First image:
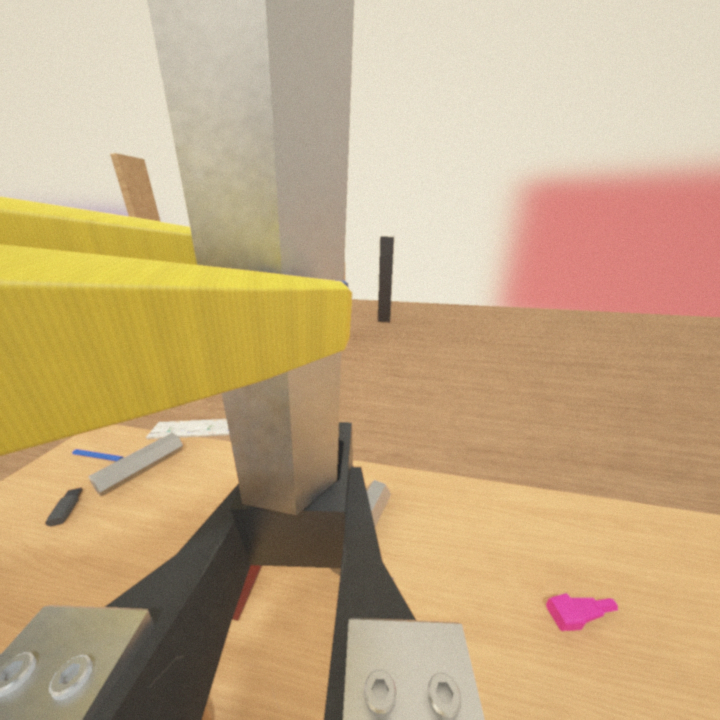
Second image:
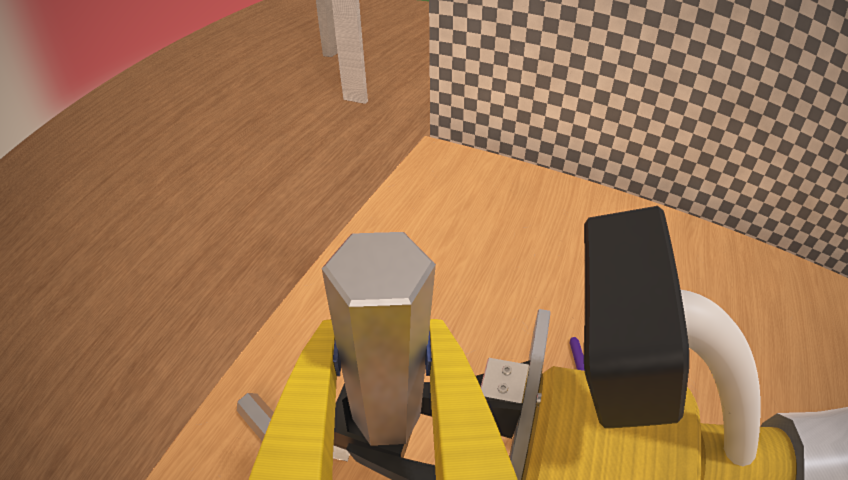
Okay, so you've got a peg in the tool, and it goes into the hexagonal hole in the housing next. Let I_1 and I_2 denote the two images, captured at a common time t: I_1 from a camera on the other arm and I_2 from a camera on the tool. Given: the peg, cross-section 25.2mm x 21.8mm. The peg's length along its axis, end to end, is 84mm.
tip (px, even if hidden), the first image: (288, 473)
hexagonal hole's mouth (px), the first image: (300, 458)
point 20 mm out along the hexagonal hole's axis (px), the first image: (291, 399)
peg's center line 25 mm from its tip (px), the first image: (282, 391)
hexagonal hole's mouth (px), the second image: (374, 410)
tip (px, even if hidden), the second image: (386, 418)
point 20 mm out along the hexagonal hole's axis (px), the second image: (371, 391)
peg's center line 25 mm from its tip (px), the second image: (384, 389)
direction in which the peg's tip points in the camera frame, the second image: [-0.04, 0.73, 0.68]
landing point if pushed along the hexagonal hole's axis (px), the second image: (386, 419)
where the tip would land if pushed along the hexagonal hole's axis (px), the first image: (288, 476)
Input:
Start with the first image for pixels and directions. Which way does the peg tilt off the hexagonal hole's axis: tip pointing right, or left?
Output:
left
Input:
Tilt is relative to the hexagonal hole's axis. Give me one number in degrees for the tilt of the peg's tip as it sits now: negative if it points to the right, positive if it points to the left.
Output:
+4.4°
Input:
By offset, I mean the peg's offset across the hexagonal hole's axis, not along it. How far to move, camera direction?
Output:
4.7 mm away from the camera.
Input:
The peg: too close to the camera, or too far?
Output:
Too close
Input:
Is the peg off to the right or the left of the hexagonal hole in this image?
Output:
The left
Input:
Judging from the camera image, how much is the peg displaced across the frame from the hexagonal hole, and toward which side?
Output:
3.7 mm toward the left
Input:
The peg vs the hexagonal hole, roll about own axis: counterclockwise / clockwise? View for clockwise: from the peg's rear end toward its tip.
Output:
counterclockwise
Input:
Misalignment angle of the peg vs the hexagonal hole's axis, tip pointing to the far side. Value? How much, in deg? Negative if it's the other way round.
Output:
-0.5
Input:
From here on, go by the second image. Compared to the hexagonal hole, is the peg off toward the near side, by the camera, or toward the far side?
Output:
Toward the near side, 3.9 mm.
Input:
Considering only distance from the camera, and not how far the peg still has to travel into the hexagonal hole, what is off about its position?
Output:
It is too close to the camera
